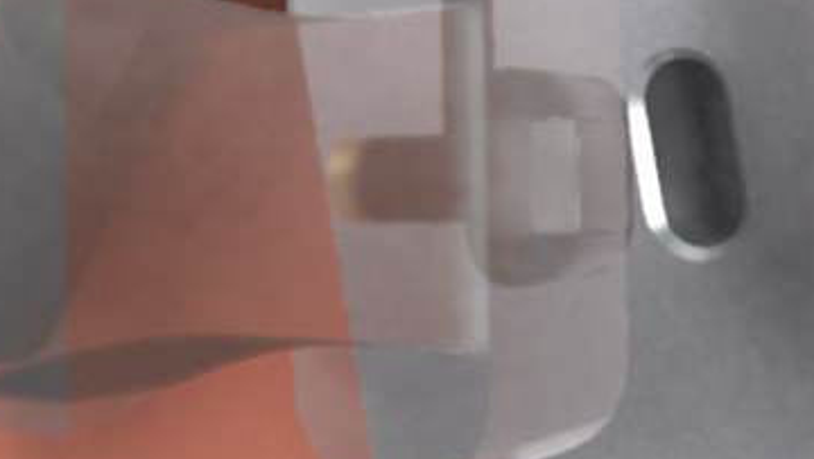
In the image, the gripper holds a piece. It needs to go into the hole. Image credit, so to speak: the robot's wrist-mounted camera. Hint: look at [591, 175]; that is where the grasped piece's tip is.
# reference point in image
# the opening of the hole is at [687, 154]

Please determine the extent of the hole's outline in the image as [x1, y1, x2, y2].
[638, 58, 738, 249]
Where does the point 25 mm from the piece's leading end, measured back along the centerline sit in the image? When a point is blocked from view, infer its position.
[406, 179]
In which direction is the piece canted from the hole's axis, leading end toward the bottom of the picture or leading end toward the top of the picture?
down
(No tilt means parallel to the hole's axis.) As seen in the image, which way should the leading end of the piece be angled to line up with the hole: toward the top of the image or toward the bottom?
top
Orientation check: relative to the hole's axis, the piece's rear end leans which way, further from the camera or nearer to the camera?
nearer
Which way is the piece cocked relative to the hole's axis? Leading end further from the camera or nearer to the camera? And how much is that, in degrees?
7° further
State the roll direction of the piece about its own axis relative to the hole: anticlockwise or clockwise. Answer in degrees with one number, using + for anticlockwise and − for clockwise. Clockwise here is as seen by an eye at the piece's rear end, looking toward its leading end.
-7
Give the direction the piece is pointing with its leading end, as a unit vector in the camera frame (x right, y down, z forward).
[0.56, 0.01, 0.83]
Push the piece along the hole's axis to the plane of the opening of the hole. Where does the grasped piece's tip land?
[659, 160]
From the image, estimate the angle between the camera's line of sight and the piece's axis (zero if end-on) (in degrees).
26
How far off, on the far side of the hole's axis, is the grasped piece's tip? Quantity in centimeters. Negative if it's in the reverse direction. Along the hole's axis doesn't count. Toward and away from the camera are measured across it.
0.26
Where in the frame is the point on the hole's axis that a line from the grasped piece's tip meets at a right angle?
[620, 169]
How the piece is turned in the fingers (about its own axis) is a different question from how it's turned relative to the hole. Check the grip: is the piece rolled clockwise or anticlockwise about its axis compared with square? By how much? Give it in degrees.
0°
